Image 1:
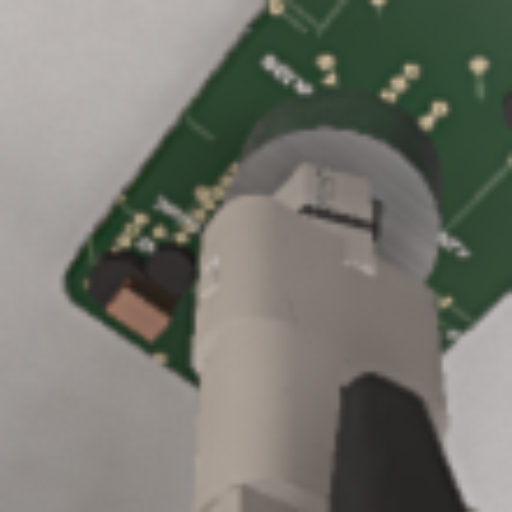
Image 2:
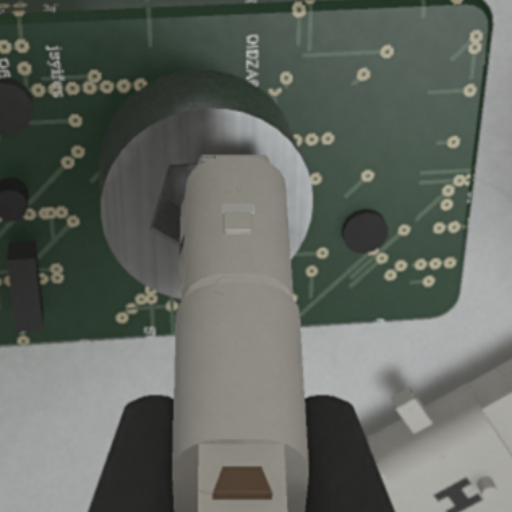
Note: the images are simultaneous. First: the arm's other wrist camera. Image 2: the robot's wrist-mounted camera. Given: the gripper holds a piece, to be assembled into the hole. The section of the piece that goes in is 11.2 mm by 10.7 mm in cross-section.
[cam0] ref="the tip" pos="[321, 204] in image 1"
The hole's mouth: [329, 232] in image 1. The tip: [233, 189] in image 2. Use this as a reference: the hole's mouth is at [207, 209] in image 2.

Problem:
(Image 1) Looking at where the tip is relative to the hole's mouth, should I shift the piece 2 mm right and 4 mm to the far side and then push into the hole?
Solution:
No. Tilt the piece's back end 10° left and 11° to the near side, pivoting on its tip. Then make that move, and slide it straight in.
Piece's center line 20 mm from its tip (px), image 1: [323, 344]
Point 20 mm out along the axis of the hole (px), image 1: [305, 333]
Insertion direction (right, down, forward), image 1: [0.13, -0.56, 0.82]
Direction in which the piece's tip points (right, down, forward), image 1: [0.00, -0.73, 0.68]
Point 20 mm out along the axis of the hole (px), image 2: [228, 304]
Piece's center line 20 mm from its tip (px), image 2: [235, 324]
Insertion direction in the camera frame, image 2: [-0.10, -0.55, 0.83]
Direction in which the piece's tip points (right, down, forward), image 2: [0.00, -0.73, 0.68]
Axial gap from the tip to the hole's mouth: 1 mm
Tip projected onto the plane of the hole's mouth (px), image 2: [232, 183]
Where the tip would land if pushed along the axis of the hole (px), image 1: [322, 197]

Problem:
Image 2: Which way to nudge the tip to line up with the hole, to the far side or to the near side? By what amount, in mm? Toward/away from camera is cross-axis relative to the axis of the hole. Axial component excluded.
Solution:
2 mm to the far side

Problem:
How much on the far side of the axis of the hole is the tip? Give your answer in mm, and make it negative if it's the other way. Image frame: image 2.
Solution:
-2
